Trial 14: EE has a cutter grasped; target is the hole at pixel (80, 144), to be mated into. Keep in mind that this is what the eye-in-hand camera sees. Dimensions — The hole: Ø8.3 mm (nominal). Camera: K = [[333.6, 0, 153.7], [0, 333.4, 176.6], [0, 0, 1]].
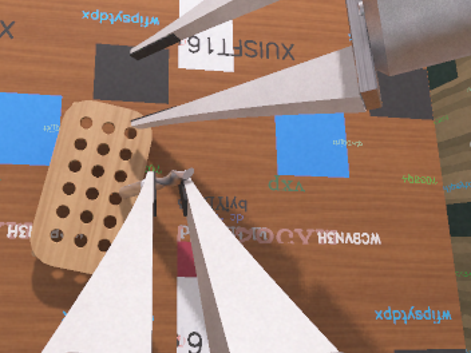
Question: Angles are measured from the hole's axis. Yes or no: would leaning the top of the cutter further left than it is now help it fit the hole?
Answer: yes

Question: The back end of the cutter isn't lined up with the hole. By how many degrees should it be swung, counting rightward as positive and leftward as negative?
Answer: -22°

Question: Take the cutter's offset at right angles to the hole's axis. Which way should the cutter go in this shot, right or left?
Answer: It should go left.

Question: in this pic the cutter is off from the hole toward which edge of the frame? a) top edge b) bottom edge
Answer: b
